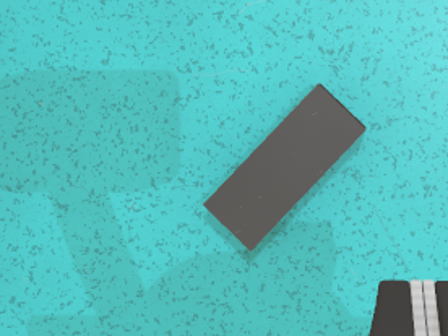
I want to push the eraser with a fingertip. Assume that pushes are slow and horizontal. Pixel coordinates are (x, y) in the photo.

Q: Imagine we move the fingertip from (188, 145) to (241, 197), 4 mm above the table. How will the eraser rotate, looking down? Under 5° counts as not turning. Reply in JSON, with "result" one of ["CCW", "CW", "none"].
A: {"result": "CCW"}
